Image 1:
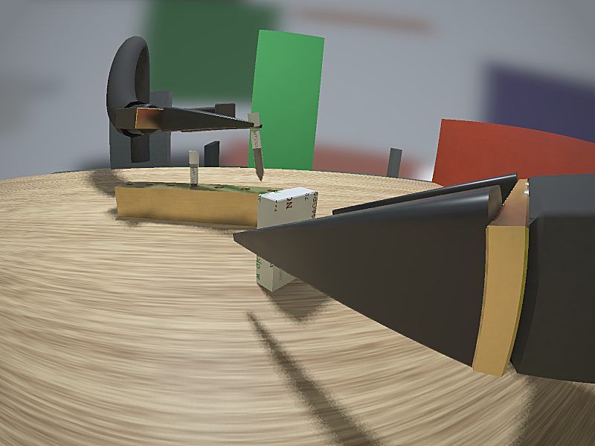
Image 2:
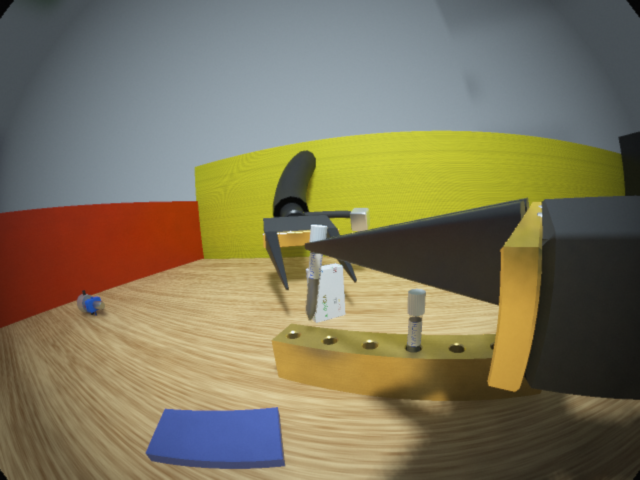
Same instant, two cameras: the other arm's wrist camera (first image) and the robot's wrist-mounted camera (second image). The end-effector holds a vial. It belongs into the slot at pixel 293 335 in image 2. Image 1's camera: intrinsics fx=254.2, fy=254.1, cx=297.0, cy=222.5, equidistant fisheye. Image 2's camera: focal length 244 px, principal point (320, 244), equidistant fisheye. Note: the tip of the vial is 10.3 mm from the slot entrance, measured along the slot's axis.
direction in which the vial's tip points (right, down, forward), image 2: [-0.10, 0.98, 0.15]
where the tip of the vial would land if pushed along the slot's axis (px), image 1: (260, 191)
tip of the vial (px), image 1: (261, 181)
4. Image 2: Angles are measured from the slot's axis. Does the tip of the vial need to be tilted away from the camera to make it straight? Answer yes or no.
no
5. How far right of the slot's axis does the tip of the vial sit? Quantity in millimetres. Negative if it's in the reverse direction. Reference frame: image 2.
+13
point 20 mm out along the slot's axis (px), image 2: (290, 310)
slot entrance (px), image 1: (272, 190)
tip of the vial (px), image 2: (309, 320)
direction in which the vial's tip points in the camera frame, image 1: [0.08, 0.91, 0.40]
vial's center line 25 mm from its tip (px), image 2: (313, 288)
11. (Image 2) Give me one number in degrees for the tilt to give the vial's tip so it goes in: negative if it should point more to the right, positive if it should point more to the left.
-10°
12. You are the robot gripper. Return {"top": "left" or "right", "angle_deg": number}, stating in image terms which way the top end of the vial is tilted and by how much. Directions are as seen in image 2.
{"top": "right", "angle_deg": 10}
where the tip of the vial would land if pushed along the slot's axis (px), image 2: (311, 333)
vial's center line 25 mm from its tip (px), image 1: (258, 156)
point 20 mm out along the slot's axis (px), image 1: (273, 171)
